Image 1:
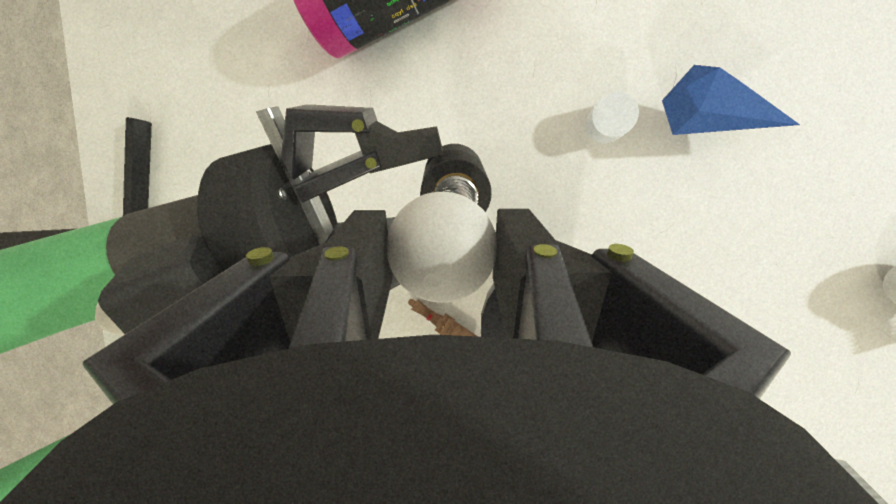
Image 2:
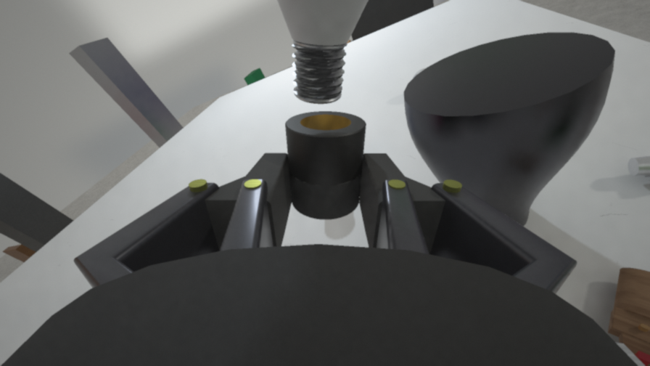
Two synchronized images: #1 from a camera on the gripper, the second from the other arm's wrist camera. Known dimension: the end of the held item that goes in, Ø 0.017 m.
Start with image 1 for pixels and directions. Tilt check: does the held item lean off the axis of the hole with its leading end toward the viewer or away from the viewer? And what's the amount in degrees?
Toward, 5°
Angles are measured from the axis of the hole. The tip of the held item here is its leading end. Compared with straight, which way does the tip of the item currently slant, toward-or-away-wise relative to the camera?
Toward the camera
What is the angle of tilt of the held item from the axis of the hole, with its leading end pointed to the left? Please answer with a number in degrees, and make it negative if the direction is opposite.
-9
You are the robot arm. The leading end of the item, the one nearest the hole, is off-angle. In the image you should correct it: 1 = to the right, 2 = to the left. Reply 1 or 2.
2
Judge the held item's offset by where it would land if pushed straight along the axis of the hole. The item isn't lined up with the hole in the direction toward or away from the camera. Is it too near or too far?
Too near
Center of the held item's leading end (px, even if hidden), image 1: [456, 195]
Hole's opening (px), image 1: [455, 195]
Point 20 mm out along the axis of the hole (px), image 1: [457, 213]
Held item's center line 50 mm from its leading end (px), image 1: [434, 275]
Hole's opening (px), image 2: [325, 121]
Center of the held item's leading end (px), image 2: [317, 94]
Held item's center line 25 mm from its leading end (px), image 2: [321, 5]
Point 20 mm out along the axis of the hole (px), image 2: [325, 60]
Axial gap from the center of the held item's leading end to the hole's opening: 9.2 mm
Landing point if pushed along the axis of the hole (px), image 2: [318, 121]
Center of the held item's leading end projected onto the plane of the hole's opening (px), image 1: [455, 188]
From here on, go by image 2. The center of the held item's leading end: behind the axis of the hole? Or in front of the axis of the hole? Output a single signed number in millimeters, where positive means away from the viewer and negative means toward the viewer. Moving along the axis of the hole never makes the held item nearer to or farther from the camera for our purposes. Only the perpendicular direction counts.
0.6
